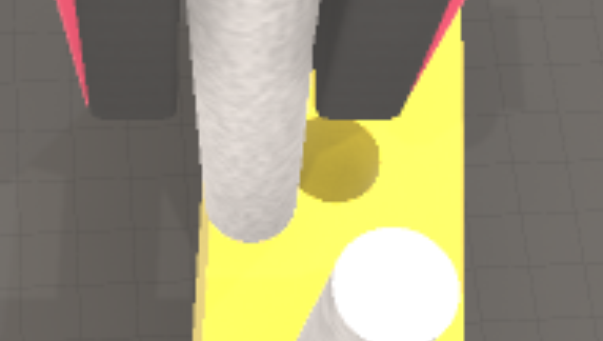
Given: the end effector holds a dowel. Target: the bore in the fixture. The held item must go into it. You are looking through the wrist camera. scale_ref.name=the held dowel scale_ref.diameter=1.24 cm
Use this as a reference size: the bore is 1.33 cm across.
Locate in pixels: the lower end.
(250, 199)
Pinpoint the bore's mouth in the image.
(333, 158)
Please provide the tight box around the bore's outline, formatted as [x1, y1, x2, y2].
[285, 114, 380, 202]
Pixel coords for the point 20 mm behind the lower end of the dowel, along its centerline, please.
(251, 131)
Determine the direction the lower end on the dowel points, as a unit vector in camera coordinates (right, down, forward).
[0.07, 0.25, 0.97]
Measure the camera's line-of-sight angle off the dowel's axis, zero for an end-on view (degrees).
23
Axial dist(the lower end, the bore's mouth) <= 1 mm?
Yes
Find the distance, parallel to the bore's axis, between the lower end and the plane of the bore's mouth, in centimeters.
0.08 cm
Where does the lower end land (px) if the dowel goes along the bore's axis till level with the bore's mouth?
(250, 202)
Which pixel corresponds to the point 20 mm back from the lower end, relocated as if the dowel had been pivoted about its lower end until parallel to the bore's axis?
(269, 128)
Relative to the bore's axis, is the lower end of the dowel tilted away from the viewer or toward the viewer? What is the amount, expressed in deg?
3° away
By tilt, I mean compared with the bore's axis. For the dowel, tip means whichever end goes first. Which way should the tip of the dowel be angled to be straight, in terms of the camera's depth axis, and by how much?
Toward the camera, 3°
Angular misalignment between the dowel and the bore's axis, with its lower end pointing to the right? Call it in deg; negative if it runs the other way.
5
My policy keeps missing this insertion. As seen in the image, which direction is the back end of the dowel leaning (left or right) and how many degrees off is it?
Left, 5 degrees
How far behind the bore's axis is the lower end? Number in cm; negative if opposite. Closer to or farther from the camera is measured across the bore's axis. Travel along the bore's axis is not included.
-1.01
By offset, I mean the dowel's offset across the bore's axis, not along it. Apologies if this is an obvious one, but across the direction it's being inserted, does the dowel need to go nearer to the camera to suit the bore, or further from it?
further
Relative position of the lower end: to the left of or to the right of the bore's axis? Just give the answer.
Left
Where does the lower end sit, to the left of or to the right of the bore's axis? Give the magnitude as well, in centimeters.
0.88 cm left
